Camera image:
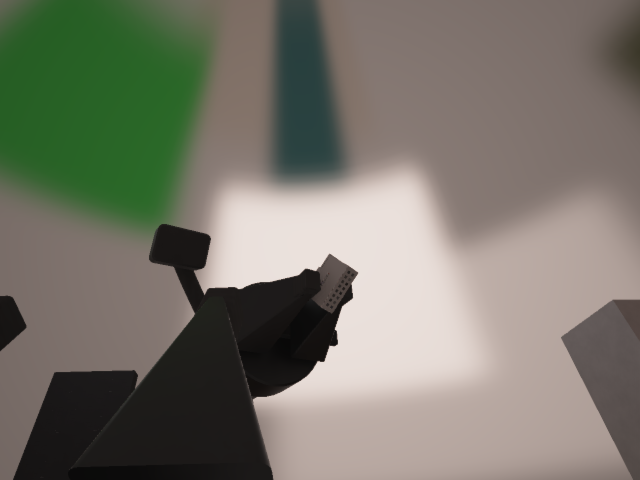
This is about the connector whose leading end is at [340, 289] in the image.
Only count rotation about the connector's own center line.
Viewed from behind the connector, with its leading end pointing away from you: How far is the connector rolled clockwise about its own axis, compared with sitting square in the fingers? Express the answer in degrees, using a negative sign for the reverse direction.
-16

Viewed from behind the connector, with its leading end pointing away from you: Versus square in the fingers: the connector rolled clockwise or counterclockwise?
counterclockwise

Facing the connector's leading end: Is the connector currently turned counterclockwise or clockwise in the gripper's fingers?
clockwise

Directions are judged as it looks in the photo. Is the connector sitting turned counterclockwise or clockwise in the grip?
clockwise
